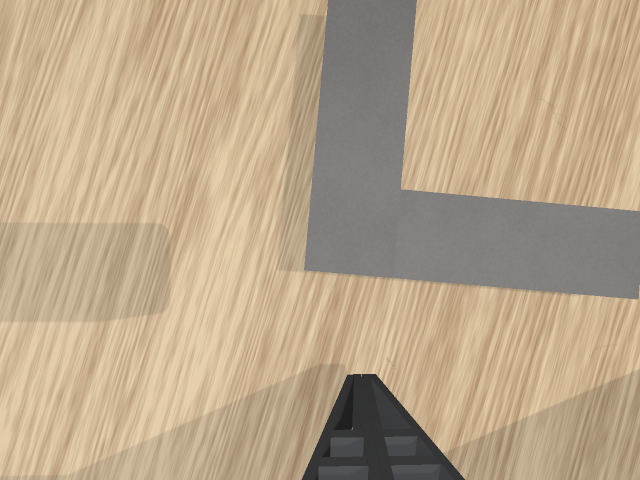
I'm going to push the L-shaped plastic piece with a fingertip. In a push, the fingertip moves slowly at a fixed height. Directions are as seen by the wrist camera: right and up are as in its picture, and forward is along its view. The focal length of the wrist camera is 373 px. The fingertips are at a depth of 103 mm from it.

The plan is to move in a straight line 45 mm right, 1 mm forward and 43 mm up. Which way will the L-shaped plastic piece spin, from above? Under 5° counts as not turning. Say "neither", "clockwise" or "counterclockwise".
counterclockwise
